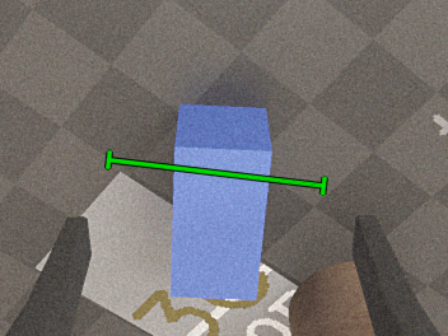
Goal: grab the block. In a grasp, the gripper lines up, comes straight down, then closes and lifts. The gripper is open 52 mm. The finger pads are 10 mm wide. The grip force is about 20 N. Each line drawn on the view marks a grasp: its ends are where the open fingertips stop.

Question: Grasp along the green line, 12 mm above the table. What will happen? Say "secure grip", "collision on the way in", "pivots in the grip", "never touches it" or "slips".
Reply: secure grip
